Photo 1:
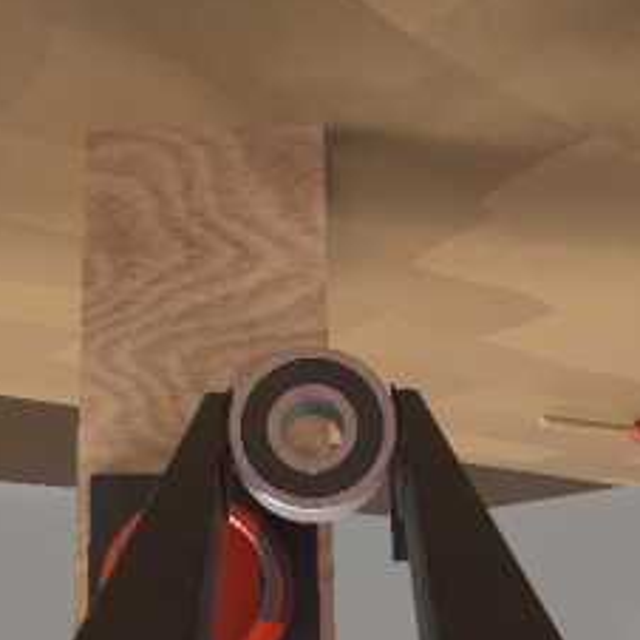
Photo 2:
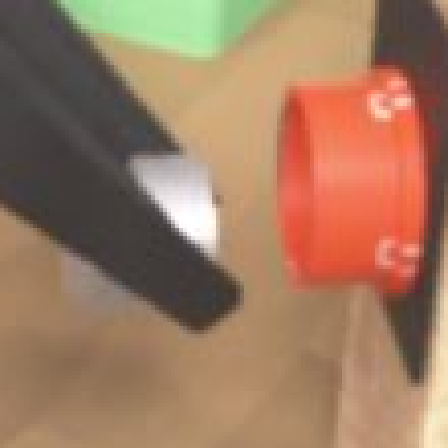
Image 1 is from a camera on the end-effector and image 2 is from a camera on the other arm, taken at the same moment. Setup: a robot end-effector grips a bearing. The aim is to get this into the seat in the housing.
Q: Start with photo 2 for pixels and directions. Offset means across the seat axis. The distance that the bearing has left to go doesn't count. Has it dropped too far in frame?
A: Yes

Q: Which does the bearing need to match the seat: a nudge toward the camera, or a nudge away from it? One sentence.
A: It needs a nudge toward the camera.

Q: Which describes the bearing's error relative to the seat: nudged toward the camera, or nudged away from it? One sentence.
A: It's nudged away from the camera.
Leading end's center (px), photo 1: x=312, y=444
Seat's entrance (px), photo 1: x=189, y=584
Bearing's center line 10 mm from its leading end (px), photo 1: x=312, y=429
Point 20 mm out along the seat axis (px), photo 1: x=171, y=577
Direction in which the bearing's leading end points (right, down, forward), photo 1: [0.02, 0.19, 0.98]
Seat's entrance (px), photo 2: x=295, y=186
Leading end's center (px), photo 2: x=204, y=232
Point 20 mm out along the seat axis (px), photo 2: x=164, y=190
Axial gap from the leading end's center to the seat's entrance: 9.9 mm
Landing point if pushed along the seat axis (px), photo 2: x=262, y=229
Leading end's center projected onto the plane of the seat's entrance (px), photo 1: x=312, y=456
